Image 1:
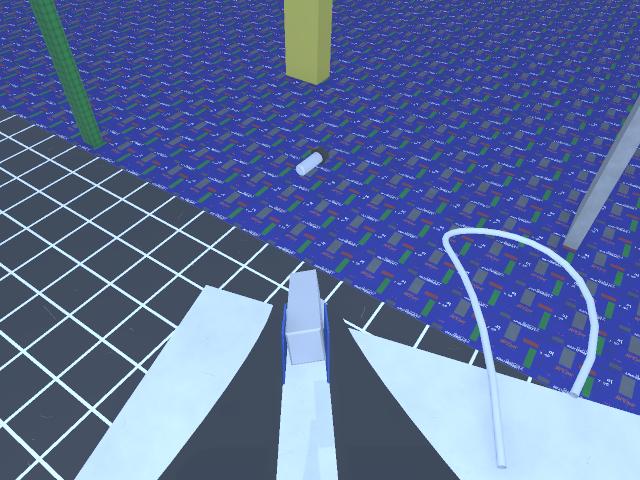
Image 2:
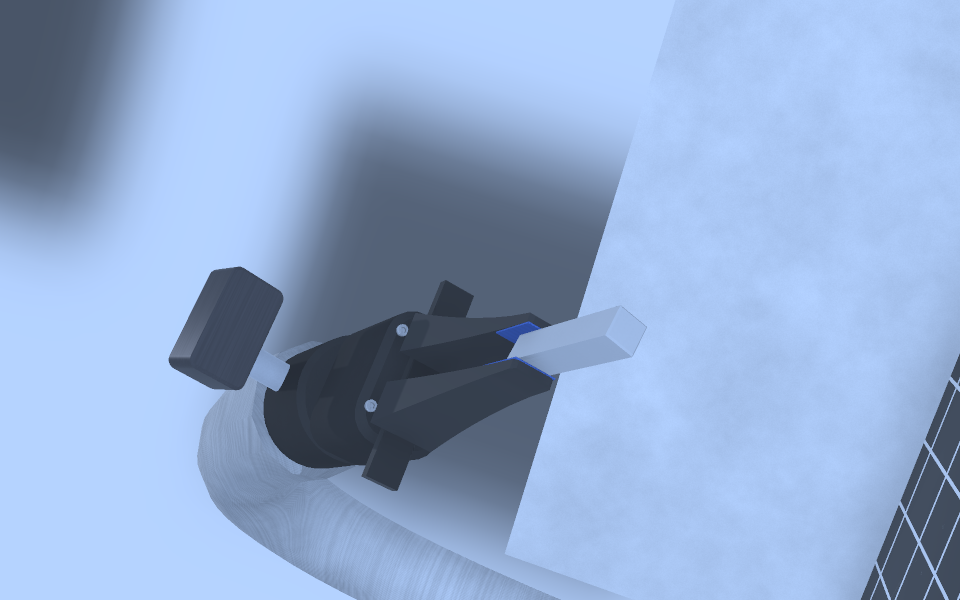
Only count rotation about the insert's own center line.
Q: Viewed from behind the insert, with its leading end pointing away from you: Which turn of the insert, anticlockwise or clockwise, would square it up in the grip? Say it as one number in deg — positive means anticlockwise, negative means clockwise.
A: -8.8
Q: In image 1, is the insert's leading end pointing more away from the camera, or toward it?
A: away
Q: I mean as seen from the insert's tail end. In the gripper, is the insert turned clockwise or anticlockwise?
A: anticlockwise
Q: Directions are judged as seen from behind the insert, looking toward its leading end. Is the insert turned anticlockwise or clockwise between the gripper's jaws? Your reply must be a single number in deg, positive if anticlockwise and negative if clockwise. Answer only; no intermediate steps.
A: 8.8
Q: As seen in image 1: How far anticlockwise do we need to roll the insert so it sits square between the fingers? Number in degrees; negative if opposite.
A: -8.8
